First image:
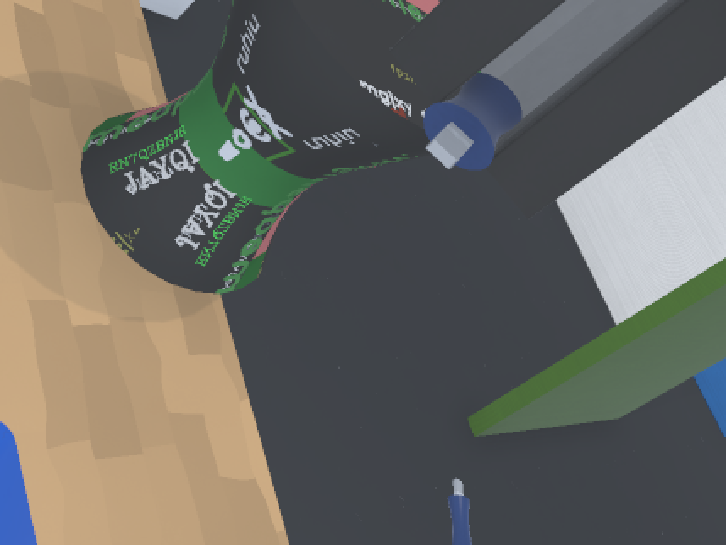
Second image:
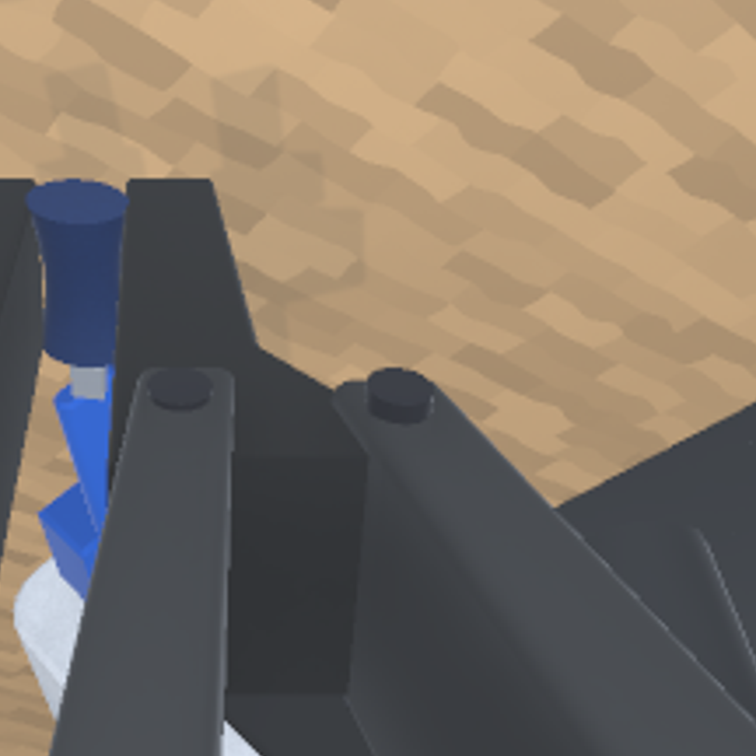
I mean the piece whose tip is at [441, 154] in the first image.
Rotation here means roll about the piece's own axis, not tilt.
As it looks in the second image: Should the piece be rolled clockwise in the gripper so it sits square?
No
